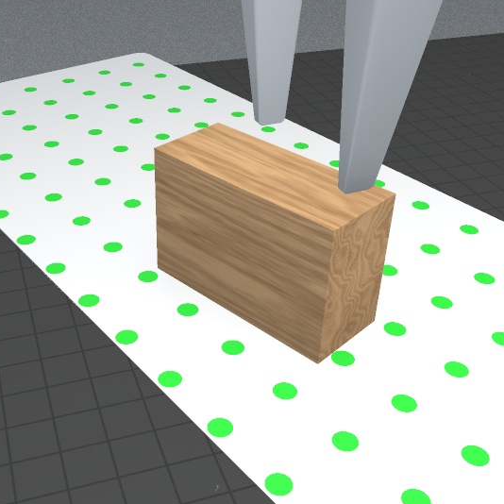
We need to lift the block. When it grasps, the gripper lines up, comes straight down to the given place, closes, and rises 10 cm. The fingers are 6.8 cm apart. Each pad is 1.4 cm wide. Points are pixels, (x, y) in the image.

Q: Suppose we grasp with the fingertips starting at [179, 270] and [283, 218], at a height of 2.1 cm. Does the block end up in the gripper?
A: Yes
